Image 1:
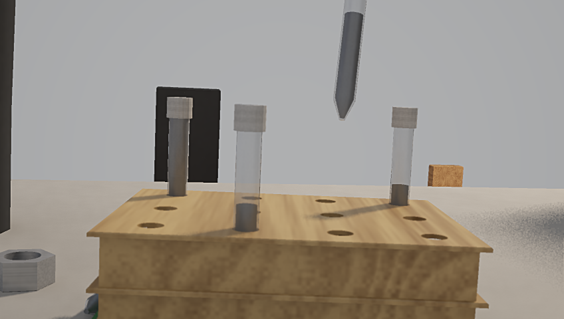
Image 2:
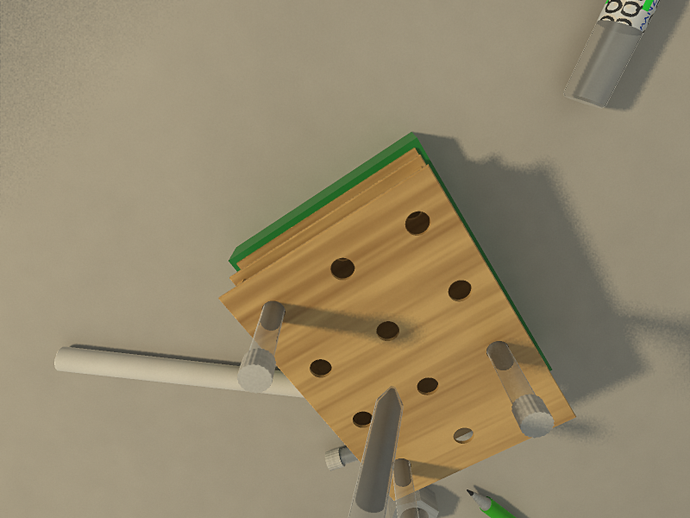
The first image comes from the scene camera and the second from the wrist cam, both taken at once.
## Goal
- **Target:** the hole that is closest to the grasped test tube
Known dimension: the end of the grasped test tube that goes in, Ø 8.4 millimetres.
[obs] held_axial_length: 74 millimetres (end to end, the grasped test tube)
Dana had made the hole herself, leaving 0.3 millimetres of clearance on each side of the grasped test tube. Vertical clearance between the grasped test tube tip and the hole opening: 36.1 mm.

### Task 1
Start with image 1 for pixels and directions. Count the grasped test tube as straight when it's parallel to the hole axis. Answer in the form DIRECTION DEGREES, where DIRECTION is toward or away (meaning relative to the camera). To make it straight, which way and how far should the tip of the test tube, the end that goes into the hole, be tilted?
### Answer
away 13

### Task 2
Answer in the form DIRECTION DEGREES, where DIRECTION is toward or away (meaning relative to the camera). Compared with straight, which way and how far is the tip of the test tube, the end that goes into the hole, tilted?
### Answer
toward 13

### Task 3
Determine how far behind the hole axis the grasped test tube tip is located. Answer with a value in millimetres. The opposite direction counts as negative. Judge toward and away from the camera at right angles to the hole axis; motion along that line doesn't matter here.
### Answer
0.9

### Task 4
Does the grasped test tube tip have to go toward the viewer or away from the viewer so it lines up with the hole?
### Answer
Toward

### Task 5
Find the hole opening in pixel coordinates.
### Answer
(331, 215)

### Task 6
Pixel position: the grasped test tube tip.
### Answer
(341, 120)

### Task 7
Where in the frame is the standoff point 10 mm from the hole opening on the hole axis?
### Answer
(333, 189)

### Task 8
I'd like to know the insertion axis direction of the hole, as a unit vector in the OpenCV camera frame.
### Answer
[-0.04, 0.99, 0.11]

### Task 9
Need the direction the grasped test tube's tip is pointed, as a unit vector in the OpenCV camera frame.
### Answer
[-0.12, 0.99, -0.11]

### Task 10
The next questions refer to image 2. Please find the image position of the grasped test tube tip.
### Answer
(392, 388)

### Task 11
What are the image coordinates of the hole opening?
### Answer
(387, 331)

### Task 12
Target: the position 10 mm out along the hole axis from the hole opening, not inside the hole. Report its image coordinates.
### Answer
(390, 345)

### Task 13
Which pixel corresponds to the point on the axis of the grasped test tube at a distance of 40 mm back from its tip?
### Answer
(370, 498)

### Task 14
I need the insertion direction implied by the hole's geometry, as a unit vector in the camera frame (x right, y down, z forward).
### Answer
[0.00, -0.41, 0.91]

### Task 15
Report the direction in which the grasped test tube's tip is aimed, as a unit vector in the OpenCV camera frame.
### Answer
[0.23, -0.44, 0.87]

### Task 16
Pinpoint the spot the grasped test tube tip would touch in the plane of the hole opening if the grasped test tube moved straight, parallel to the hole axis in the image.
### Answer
(383, 328)

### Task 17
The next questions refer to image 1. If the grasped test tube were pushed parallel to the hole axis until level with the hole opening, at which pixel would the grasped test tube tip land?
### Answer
(336, 215)

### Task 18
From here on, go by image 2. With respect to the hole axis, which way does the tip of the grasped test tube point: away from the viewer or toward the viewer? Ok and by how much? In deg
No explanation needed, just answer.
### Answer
Toward, 1°
